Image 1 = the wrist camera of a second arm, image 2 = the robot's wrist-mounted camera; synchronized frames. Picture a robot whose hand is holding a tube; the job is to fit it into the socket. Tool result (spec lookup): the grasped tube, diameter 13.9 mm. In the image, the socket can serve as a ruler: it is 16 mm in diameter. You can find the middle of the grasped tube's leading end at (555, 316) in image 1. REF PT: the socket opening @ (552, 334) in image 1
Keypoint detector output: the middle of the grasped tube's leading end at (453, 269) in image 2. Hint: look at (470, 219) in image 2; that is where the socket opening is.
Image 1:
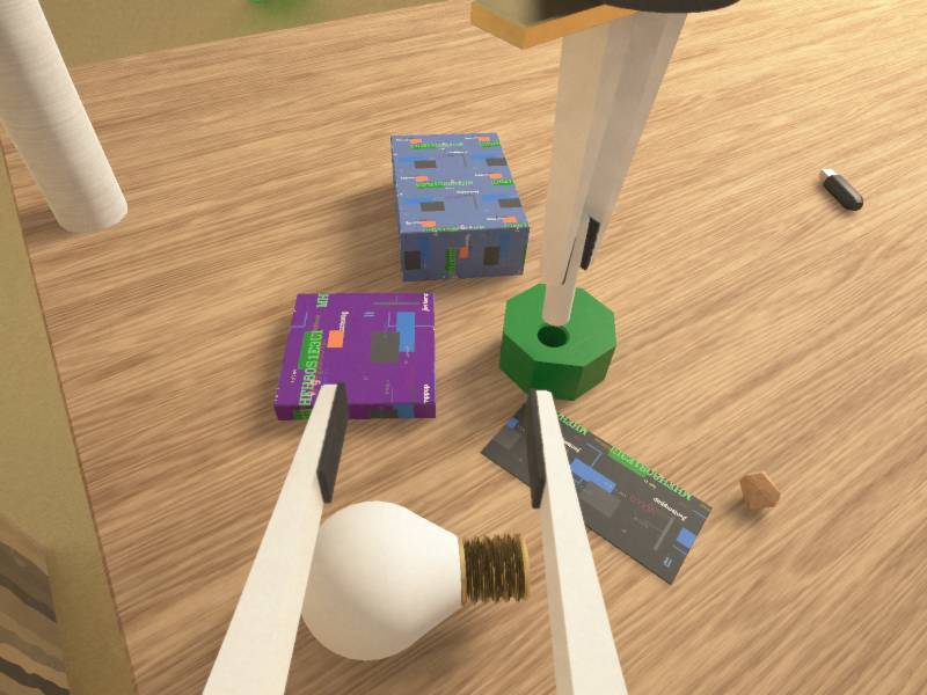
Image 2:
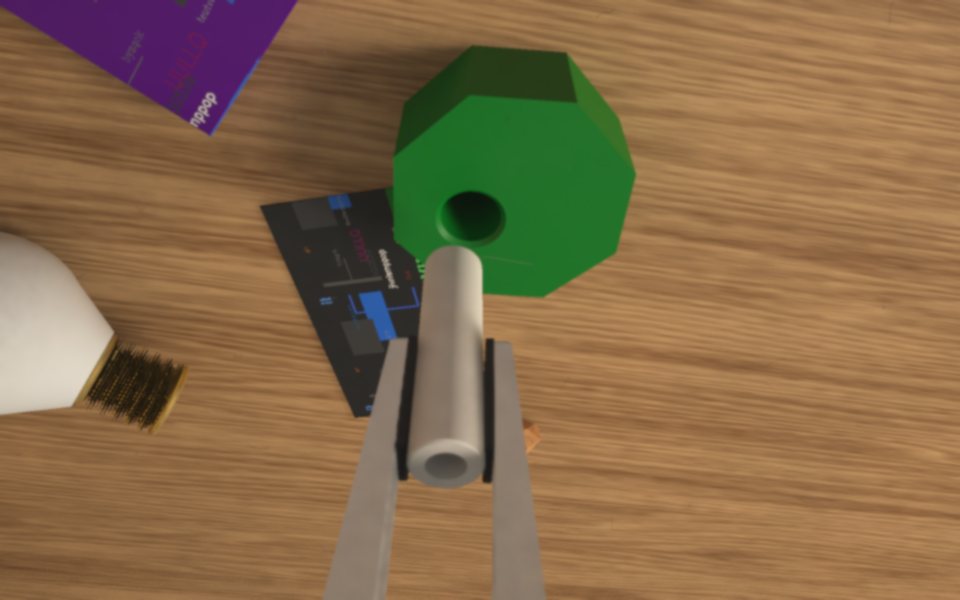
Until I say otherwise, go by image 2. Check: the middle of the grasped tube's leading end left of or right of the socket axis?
Left

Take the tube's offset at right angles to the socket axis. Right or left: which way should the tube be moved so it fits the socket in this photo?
right

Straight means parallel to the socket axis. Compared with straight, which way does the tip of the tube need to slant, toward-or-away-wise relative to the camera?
Toward the camera

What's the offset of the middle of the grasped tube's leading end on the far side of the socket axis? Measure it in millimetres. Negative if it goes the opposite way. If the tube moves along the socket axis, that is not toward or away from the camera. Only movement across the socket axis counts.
2.2

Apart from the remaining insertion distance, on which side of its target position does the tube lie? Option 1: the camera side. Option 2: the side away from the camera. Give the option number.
2

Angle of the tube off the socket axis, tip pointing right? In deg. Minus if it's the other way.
-1

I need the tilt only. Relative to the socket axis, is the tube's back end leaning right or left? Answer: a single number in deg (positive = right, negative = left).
1
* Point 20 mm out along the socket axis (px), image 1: (558, 308)
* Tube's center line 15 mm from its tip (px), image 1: (559, 293)
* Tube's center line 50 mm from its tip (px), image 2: (447, 427)
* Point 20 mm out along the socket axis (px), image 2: (469, 268)
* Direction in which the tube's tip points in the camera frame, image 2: [-0.01, -0.62, 0.79]
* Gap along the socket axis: 17.9 mm
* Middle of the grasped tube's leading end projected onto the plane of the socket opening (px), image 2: (455, 226)
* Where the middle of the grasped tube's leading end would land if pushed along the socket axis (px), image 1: (550, 340)

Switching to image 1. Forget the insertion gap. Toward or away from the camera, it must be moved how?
Away from the camera

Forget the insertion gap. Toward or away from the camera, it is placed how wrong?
Too much toward the camera
